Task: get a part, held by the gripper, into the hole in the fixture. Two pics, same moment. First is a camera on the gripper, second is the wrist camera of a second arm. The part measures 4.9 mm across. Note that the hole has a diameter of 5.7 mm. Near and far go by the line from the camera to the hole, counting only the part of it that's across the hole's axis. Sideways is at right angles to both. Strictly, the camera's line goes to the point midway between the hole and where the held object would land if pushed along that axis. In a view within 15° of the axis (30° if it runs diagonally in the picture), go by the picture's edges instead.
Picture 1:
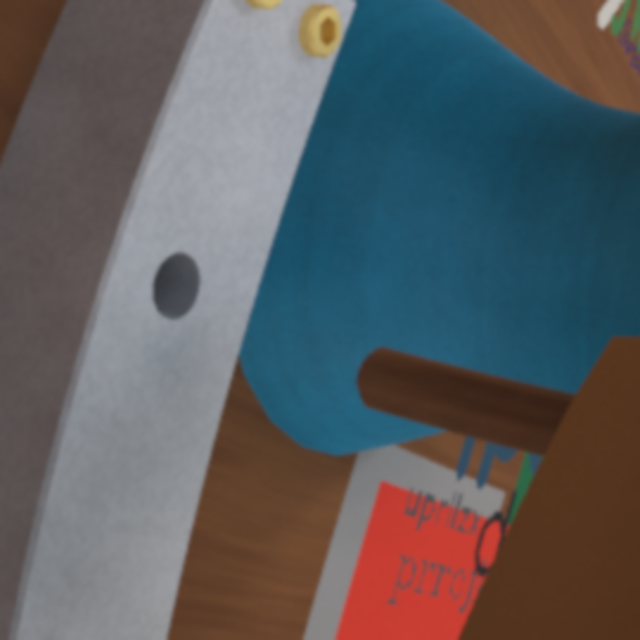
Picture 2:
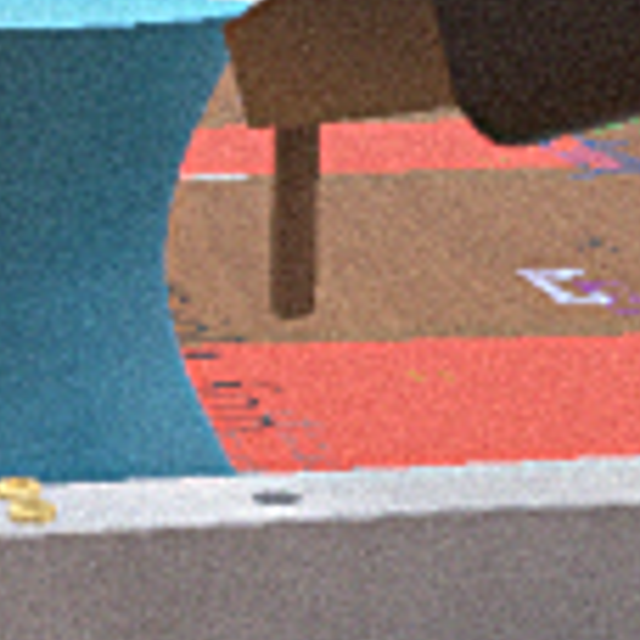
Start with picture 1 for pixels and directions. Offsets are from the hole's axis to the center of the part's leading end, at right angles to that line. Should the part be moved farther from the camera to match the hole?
No
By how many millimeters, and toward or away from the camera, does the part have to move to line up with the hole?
4 mm toward the camera.
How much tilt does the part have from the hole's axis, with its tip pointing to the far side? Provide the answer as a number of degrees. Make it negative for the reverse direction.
0
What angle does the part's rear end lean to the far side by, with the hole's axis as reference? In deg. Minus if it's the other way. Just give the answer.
0
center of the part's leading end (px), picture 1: (369, 375)
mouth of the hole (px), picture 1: (176, 286)
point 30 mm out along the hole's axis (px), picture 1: (483, 372)
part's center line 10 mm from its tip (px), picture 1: (481, 406)
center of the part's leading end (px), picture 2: (291, 317)
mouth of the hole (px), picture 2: (276, 498)
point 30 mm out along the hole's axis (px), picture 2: (282, 216)
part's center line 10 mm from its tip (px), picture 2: (293, 223)
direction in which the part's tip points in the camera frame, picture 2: [0.02, 0.95, 0.31]
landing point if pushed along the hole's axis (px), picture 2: (287, 489)
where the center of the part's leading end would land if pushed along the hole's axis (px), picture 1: (196, 322)
